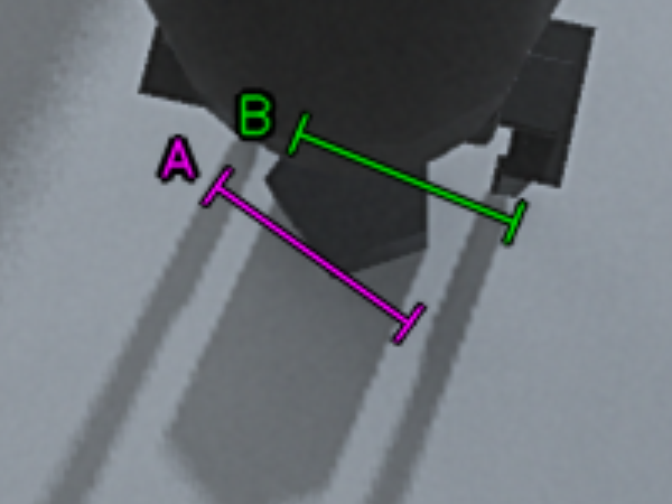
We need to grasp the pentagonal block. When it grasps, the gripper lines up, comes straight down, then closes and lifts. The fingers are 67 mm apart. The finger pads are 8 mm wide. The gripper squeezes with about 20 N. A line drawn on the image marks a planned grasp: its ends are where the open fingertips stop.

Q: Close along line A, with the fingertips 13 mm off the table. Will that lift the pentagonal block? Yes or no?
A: No
